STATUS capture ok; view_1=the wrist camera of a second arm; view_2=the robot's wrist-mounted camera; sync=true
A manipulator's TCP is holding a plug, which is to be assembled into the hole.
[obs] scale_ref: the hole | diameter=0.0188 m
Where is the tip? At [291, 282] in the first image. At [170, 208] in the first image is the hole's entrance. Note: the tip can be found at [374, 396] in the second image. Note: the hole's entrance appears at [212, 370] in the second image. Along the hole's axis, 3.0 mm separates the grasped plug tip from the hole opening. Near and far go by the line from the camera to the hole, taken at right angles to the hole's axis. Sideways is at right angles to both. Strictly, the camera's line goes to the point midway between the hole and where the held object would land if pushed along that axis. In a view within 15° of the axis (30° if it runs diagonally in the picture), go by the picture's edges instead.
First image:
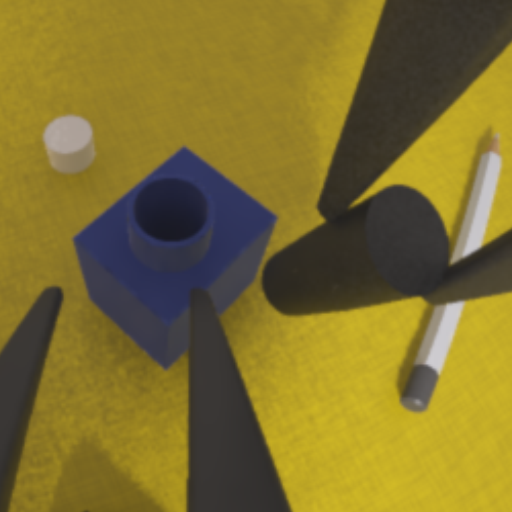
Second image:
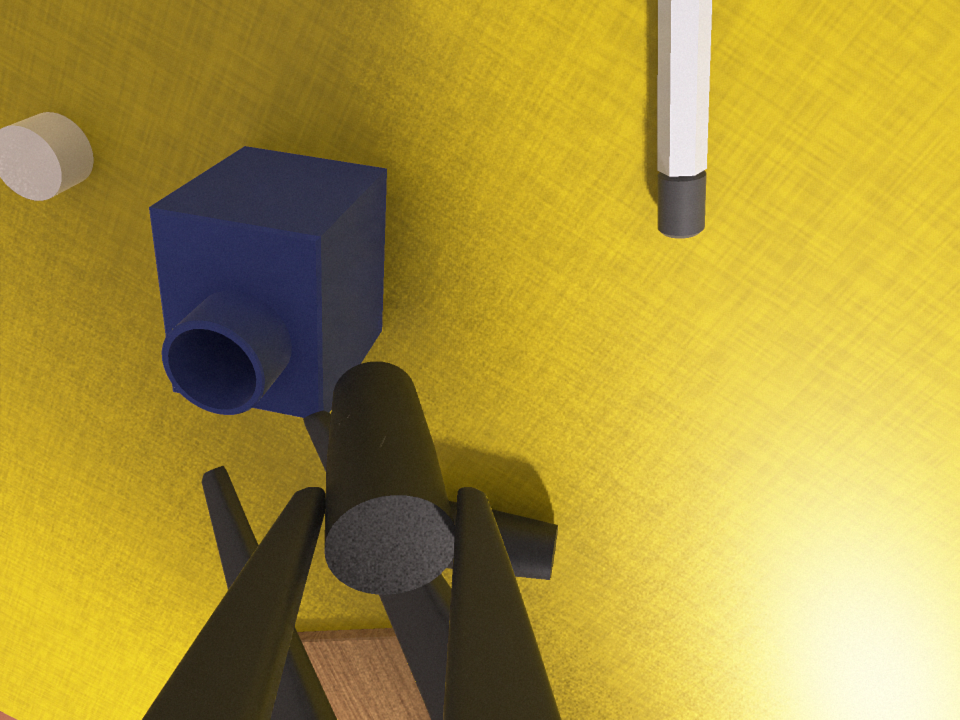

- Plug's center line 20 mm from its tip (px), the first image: [341, 265]
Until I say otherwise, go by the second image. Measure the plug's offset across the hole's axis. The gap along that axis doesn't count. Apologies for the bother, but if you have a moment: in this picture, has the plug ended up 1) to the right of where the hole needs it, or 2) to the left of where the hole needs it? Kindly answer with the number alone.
1
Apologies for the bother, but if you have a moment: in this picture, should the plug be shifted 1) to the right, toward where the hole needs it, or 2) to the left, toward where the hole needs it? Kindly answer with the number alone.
2
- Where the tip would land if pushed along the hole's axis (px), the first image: [288, 288]
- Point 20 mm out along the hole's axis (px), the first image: [173, 160]
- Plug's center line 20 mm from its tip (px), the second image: [382, 461]
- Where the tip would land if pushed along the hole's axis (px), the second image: [379, 388]
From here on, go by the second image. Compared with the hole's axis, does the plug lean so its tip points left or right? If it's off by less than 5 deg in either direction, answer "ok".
Left
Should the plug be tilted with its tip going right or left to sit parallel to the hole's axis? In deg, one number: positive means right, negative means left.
17
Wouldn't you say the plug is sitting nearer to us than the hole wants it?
Yes
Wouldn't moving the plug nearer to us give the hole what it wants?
No
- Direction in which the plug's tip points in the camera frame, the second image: [-0.17, -0.51, 0.84]
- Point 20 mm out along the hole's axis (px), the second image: [158, 427]
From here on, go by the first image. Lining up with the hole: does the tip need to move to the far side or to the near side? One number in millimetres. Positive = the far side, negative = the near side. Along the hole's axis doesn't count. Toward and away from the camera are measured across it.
13.4
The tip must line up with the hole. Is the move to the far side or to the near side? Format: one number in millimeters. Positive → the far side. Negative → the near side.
13.4
